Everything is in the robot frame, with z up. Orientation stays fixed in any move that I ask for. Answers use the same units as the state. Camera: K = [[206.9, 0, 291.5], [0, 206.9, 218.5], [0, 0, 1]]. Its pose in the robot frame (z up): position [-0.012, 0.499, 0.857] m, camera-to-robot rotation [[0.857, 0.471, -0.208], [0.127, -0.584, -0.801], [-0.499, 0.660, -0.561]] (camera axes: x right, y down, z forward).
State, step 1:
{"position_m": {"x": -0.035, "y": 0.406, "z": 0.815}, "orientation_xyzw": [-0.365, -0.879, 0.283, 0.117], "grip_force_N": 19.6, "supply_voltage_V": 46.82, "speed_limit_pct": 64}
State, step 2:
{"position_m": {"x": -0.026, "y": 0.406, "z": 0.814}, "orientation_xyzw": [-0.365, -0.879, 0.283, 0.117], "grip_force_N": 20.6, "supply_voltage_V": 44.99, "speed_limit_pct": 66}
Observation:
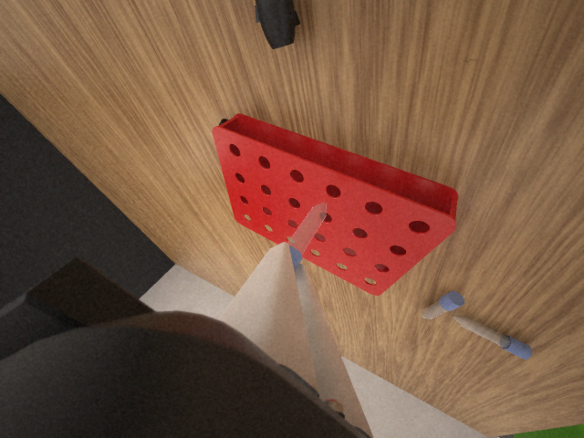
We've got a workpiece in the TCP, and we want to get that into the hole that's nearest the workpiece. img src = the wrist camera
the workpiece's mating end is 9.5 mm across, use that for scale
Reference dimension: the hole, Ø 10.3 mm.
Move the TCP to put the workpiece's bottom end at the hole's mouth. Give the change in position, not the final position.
{"x": 0.000, "y": 0.000, "z": -0.012}
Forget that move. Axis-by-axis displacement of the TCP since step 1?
{"x": 0.009, "y": 0.000, "z": -0.001}
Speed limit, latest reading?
66%
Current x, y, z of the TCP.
{"x": -0.026, "y": 0.406, "z": 0.814}
